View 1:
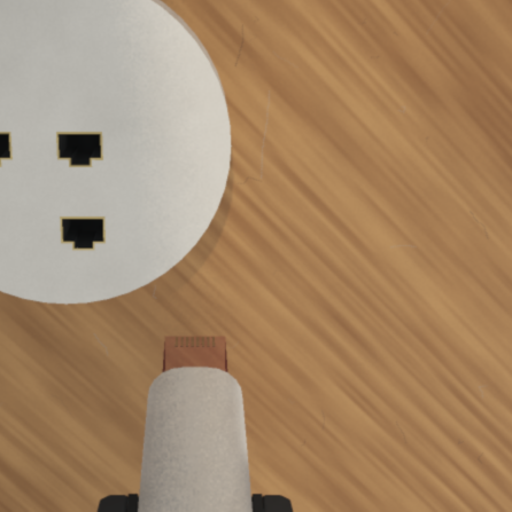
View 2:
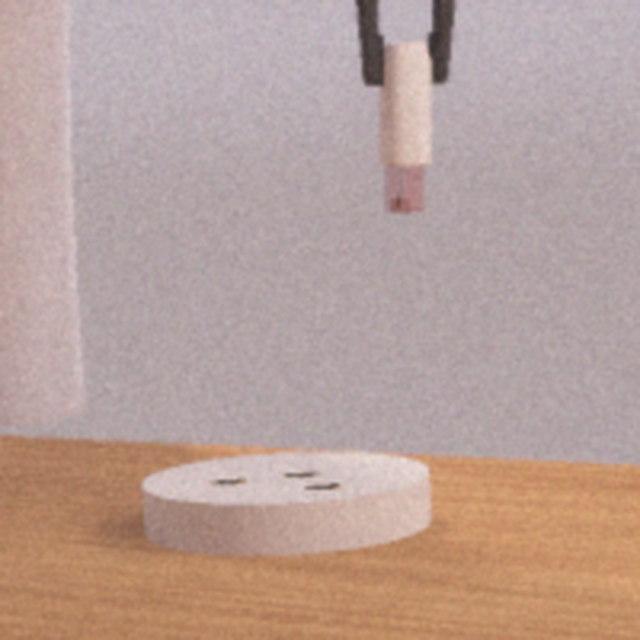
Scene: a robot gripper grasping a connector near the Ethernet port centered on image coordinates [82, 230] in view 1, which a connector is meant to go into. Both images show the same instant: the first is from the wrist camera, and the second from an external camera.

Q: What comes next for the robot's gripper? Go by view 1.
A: Swing the connector's back end 5 degrees toward the viewer, pivoting on its tip. Move the connector 32 mm to the left and 14 mm away from the viewer. Then push it straight in.
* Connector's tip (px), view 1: (195, 350)
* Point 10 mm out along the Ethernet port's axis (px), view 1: (78, 241)
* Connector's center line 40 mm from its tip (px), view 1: (195, 502)
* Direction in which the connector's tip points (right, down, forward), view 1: [0.00, -0.35, 0.94]
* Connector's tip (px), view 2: (404, 210)
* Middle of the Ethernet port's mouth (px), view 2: (322, 486)
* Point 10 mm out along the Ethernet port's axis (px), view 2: (321, 457)
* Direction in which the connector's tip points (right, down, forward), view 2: [0.01, 0.92, 0.38]
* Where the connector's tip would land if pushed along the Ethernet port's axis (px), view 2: (412, 474)
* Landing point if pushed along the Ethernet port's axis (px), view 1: (197, 208)
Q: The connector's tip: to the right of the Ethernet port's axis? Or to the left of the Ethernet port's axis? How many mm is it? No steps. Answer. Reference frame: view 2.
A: Right, 31 mm
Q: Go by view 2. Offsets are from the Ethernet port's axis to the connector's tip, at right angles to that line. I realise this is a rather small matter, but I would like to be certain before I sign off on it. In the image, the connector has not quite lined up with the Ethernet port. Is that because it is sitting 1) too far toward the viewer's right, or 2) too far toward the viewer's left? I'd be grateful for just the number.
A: 1
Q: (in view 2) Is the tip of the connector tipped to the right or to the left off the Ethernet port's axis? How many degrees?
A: Left, 2 degrees
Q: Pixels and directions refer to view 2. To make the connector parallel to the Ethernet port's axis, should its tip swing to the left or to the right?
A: Right
